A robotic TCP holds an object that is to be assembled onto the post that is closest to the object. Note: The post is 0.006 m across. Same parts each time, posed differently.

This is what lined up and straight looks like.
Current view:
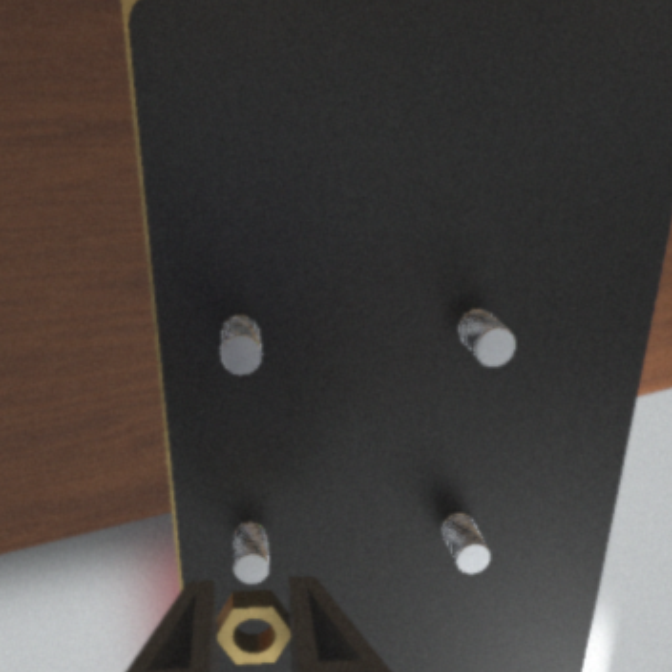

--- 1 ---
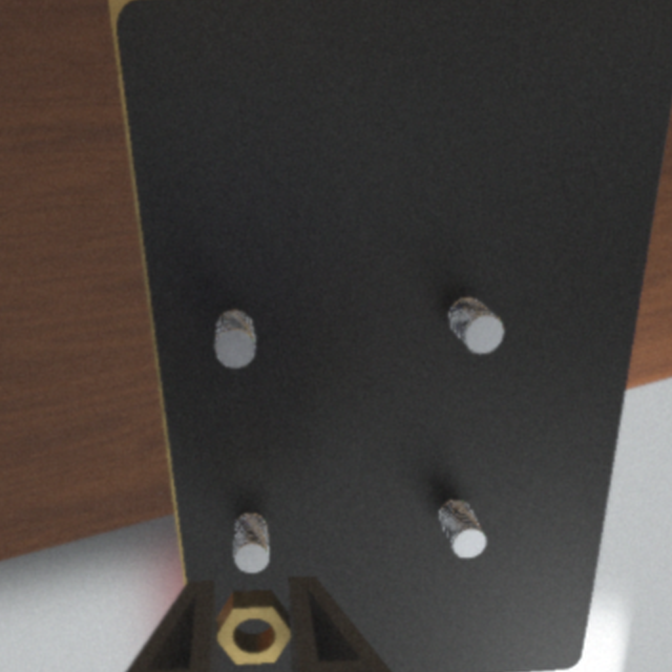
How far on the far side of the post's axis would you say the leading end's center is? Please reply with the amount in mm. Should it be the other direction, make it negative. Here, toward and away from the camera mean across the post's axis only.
0.0
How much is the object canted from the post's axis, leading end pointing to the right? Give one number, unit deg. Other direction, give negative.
0
